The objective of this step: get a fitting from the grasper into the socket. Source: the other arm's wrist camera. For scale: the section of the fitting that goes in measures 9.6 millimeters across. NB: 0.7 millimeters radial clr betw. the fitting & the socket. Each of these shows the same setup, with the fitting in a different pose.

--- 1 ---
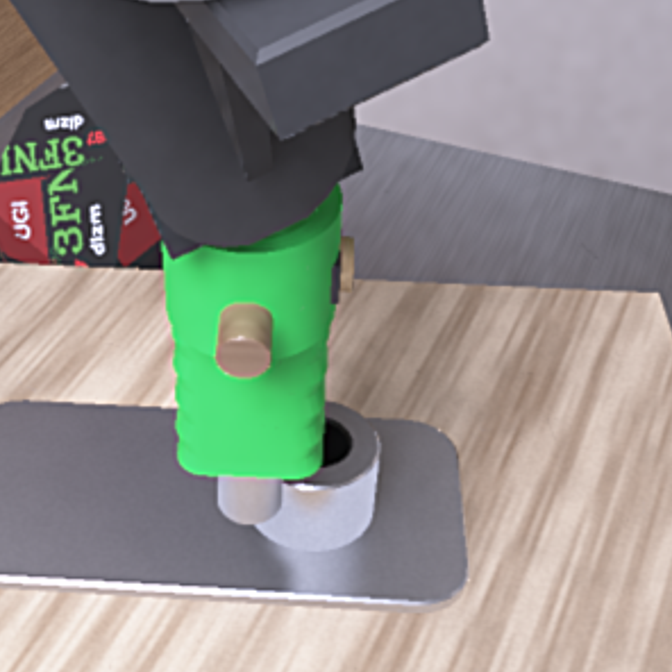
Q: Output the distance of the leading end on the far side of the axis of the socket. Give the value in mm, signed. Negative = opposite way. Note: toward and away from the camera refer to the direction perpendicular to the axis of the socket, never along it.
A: -15.3
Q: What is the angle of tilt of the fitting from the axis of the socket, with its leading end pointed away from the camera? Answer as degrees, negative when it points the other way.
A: 4
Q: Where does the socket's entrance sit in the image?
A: (314, 441)
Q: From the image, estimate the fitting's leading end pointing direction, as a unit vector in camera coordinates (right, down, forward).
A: [0.01, 0.73, 0.69]

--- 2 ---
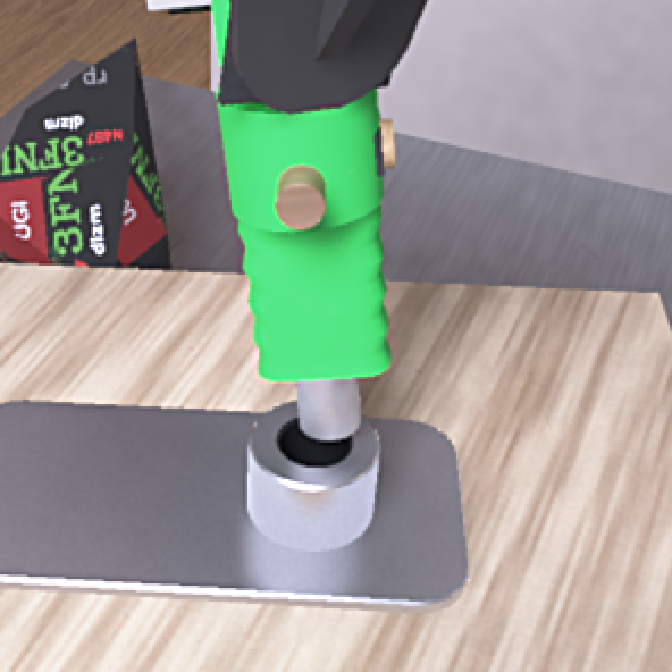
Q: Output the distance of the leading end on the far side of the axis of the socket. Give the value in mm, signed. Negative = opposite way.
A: 1.1
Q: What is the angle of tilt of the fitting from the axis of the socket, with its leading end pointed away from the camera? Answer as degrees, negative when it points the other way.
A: -8
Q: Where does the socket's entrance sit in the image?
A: (314, 441)
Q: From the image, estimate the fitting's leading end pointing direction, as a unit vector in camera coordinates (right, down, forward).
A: [0.13, 0.85, 0.51]

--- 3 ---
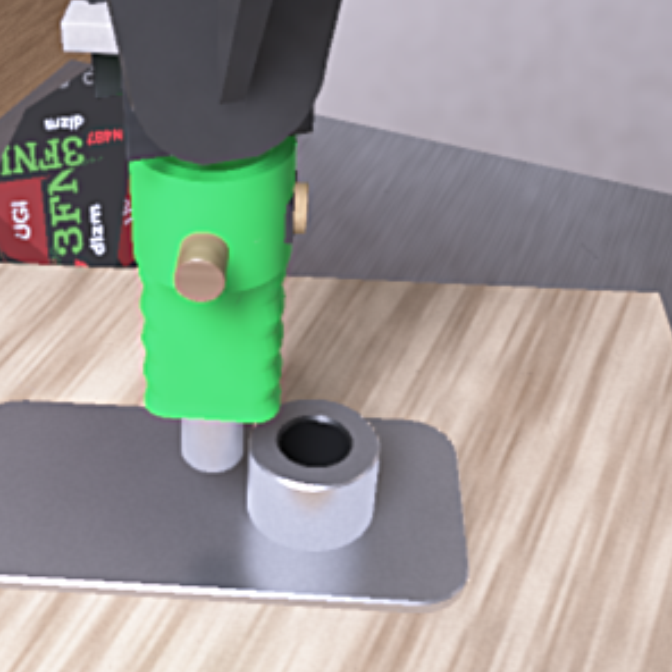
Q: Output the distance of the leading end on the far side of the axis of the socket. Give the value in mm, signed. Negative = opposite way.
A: -3.7
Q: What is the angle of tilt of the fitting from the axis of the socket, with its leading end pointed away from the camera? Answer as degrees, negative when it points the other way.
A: 0
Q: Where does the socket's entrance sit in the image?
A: (314, 441)
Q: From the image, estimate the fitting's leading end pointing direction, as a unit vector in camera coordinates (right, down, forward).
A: [0.00, 0.77, 0.64]

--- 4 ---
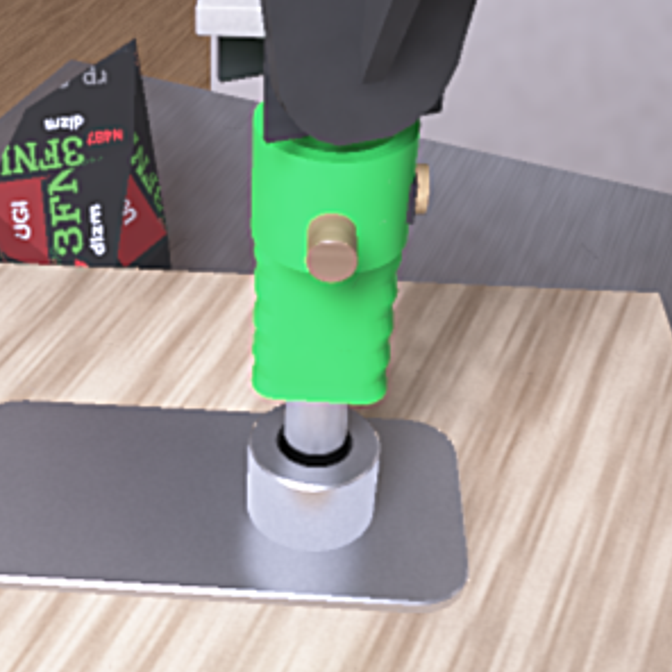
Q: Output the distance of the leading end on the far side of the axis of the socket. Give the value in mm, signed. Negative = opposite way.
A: 0.0
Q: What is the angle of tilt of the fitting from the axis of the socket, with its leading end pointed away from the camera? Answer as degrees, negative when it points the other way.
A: 0
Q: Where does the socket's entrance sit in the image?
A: (314, 441)
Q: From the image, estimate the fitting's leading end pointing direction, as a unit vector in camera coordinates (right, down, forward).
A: [0.00, 0.77, 0.64]

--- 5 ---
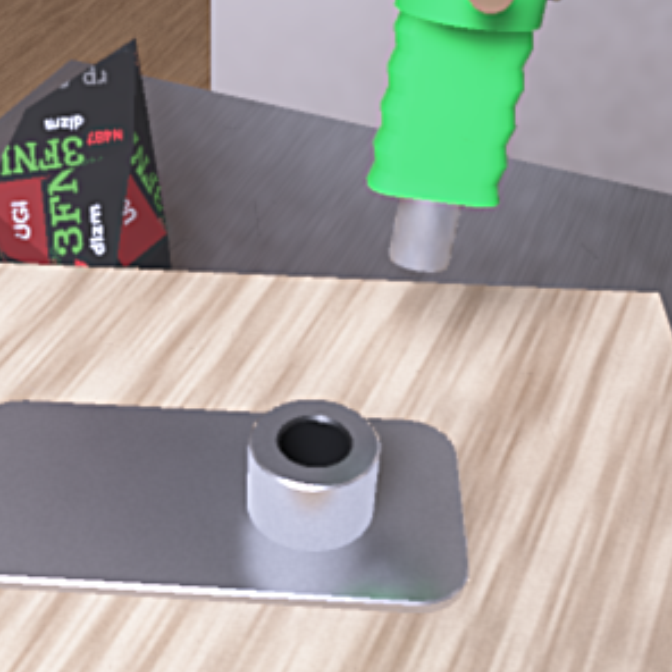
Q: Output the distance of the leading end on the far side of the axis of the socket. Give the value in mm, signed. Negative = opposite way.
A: 21.6
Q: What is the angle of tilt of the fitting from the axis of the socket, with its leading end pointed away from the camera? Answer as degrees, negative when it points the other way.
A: -15
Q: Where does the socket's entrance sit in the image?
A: (314, 441)
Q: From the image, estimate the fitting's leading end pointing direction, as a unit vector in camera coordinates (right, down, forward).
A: [-0.12, 0.90, 0.42]
